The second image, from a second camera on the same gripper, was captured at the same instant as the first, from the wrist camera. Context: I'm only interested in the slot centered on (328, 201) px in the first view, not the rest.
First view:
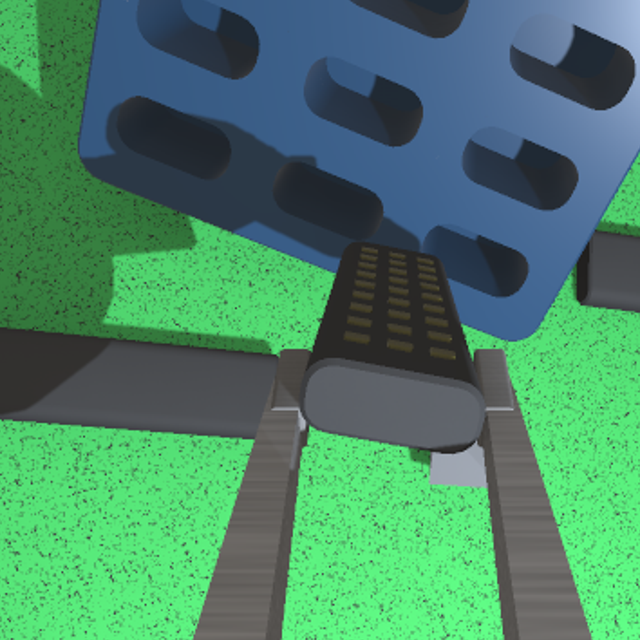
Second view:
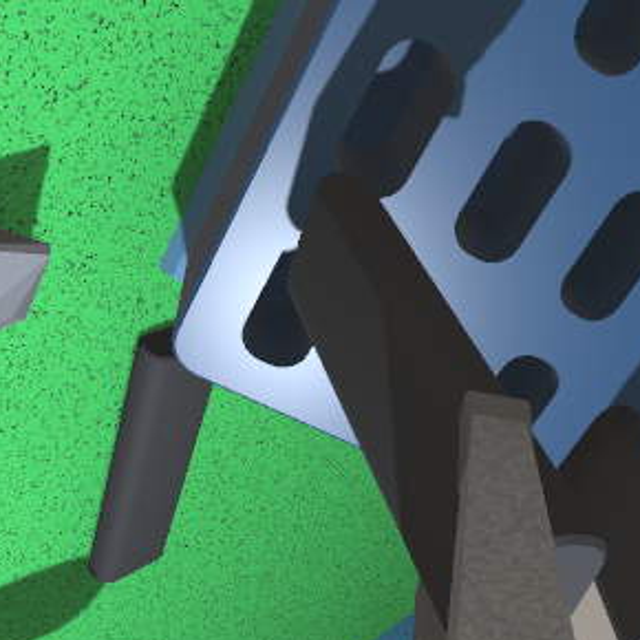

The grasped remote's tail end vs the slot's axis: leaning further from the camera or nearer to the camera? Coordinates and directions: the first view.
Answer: nearer
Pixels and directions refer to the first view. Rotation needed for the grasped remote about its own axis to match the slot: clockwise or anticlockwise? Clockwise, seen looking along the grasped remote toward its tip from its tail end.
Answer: clockwise
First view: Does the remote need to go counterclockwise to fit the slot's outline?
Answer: No
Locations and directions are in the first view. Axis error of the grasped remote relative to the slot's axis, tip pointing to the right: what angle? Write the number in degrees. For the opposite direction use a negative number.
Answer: -1
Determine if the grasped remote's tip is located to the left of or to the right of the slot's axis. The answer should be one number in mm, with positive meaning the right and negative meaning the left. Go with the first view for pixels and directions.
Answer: 28
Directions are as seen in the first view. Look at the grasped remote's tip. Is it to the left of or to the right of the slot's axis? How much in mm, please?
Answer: 28 mm right
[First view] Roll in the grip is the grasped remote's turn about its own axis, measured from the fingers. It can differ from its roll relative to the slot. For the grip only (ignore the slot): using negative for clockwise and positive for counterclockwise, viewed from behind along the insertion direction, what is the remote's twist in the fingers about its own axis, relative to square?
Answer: -11°
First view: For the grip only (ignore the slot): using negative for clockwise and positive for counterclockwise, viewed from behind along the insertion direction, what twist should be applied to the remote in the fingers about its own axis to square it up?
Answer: 11°
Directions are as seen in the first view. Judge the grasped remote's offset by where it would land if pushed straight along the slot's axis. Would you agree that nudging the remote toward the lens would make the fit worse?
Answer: No
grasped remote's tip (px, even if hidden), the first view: x=392, y=269
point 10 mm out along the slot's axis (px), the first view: x=323, y=212
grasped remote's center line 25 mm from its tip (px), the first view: x=392, y=286
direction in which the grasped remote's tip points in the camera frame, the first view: [0.00, -0.35, 0.94]
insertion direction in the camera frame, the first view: [0.10, -0.56, 0.82]
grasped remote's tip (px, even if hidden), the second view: x=328, y=239
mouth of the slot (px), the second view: x=395, y=122
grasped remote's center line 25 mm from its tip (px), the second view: x=356, y=291
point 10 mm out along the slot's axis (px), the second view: x=399, y=133
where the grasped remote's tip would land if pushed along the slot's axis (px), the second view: x=325, y=210
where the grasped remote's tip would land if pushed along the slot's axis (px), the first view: x=398, y=244
